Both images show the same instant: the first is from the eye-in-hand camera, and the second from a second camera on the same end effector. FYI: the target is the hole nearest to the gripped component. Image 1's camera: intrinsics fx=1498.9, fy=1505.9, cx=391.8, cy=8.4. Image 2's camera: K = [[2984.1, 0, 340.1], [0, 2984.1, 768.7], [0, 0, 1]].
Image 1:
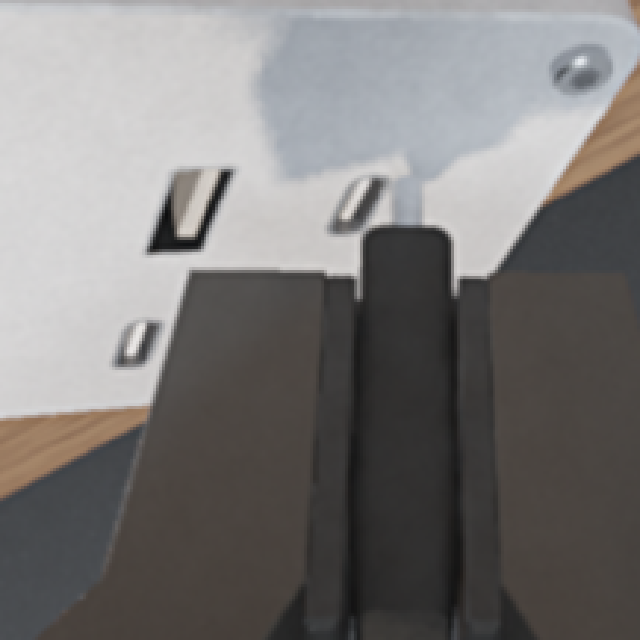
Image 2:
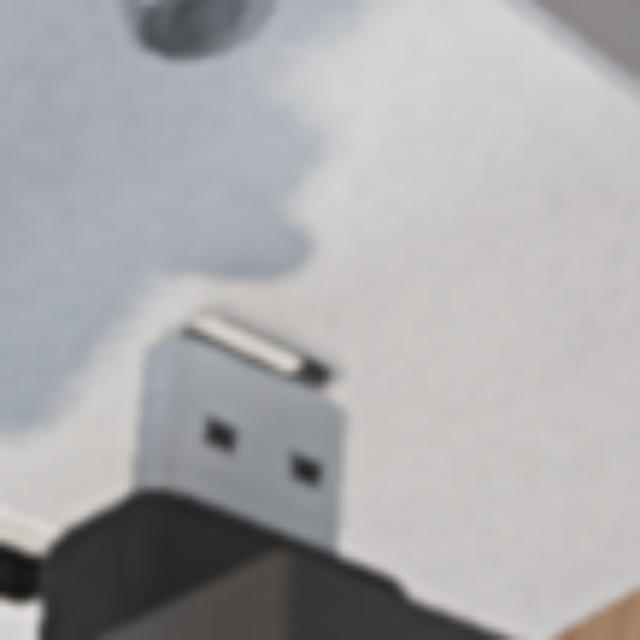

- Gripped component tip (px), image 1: x=407, y=211
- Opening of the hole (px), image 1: x=358, y=206
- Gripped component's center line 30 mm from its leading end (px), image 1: x=403, y=549
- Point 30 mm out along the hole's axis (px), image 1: x=451, y=569
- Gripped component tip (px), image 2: x=248, y=379
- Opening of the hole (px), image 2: x=252, y=360
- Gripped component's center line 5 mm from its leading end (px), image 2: x=237, y=509
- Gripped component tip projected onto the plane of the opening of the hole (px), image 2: x=220, y=296
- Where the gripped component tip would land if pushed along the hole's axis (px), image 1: x=397, y=174
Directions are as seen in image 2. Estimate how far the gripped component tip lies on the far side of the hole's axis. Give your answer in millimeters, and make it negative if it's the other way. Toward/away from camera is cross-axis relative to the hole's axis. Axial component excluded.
-4.9
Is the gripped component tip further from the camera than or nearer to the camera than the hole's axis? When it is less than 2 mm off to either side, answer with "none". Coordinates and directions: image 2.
Nearer
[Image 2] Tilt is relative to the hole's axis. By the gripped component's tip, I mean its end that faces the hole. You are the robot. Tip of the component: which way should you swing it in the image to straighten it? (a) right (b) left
b
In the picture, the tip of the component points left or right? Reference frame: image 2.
right
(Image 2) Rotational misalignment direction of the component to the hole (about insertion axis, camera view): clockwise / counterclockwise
counterclockwise
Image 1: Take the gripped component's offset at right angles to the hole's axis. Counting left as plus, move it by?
3.7 mm
